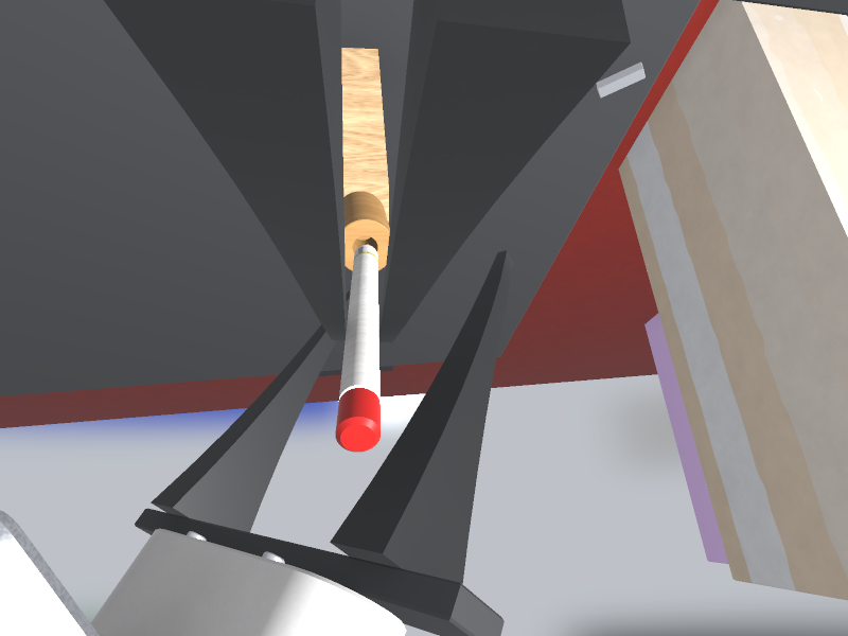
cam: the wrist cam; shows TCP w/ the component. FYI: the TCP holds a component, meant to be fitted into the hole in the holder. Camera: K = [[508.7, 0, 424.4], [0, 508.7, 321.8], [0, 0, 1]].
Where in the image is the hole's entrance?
[365, 247]
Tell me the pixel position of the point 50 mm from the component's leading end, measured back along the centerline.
[364, 297]
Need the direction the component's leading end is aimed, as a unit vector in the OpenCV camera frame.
[-0.09, -0.45, 0.89]
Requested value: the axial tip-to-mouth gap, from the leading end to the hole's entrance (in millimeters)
3.4 mm
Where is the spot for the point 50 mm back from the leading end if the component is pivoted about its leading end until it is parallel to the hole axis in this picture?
[375, 303]
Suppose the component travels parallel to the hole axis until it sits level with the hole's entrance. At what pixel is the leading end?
[366, 240]
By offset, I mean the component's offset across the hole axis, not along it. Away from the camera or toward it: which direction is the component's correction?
Away from the camera.
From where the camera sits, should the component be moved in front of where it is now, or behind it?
behind
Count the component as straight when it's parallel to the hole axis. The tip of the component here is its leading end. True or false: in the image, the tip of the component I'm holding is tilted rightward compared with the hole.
True
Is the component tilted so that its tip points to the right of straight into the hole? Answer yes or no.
yes
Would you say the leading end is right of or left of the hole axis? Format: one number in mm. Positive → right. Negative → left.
+0.7
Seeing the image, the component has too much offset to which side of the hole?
The right
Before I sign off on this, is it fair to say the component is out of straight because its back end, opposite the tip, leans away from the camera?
No
